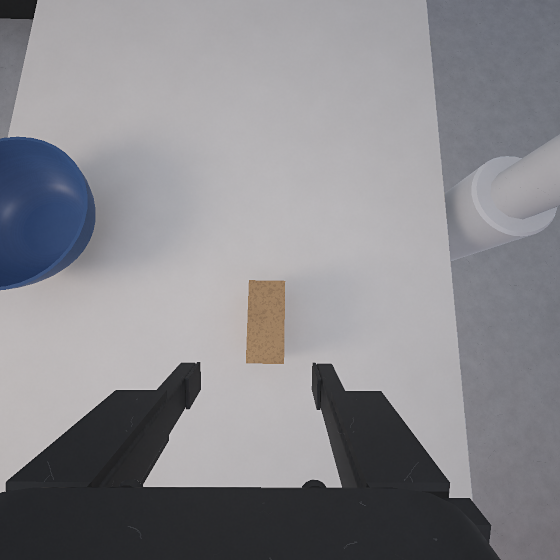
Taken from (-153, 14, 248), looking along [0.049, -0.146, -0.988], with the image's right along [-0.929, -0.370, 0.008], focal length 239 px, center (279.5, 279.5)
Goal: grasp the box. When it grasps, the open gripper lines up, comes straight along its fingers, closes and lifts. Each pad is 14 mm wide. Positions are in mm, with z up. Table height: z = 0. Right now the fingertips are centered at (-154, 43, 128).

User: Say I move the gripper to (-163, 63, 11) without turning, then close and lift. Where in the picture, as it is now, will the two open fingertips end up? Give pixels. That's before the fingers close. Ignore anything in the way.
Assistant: (240, 369) and (296, 370)

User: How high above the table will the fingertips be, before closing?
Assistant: 11 mm

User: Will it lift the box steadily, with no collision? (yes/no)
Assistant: no

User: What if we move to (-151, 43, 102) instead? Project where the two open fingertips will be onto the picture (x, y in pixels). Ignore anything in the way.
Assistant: (211, 362) and (301, 363)

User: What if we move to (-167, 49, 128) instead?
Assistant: (222, 399) and (334, 399)

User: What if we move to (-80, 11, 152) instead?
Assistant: (54, 244) and (182, 246)

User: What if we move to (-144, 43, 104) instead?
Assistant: (199, 358) and (290, 359)

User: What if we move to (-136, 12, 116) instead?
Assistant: (202, 301) and (298, 302)

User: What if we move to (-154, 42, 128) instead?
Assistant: (201, 373) and (312, 374)

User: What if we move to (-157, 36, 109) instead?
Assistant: (222, 356) and (316, 356)
